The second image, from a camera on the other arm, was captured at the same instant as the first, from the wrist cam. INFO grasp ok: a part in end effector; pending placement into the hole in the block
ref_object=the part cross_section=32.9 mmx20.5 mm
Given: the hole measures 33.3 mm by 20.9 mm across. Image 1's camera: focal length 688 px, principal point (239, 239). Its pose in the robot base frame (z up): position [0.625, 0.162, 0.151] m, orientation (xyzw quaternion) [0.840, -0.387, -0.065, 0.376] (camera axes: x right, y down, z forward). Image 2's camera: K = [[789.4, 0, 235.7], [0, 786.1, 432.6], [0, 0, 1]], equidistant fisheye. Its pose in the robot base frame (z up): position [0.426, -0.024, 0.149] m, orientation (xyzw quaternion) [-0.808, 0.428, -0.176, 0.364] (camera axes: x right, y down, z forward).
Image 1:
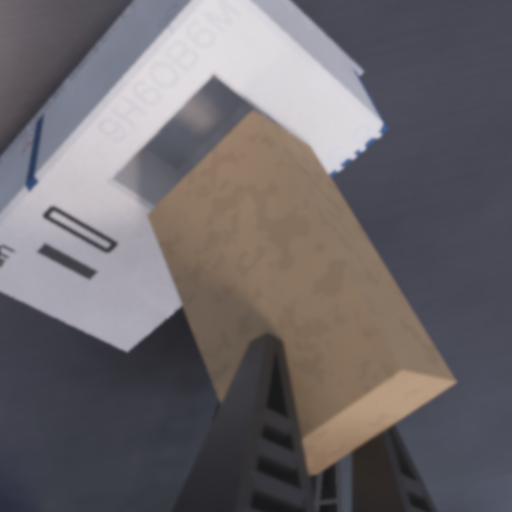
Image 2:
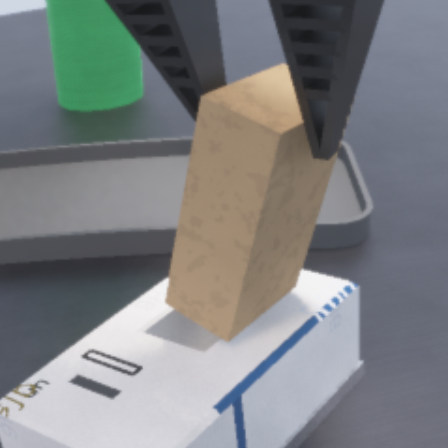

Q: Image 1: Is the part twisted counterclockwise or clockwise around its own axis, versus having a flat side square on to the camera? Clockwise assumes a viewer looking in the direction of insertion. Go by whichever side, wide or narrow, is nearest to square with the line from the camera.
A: Counterclockwise

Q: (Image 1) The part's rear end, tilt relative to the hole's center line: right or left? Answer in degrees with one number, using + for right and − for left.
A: 12.2

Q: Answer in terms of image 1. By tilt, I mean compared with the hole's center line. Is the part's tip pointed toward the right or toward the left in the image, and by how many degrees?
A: Toward the left, 12.2°

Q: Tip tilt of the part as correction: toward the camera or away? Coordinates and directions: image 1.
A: As correction, the tip should be tilted 14.0° away from the camera.

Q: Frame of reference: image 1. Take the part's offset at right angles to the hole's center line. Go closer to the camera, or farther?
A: Closer.

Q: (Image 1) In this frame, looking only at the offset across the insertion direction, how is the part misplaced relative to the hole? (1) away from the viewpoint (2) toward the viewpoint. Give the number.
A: 1
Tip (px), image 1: (229, 179)
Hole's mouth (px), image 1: (197, 157)
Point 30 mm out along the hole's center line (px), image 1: (211, 247)
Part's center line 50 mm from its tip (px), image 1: (329, 378)
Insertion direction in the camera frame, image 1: [-0.13, -0.65, 0.75]
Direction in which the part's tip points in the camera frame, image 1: [-0.36, -0.75, 0.55]
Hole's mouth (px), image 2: (209, 309)
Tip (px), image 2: (232, 294)
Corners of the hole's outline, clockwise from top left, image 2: (141, 329), (214, 275), (274, 290), (203, 349)
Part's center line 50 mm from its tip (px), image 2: (272, 132)
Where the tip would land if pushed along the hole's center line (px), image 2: (234, 310)
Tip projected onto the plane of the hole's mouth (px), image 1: (226, 166)

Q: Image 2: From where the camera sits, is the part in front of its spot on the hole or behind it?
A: in front
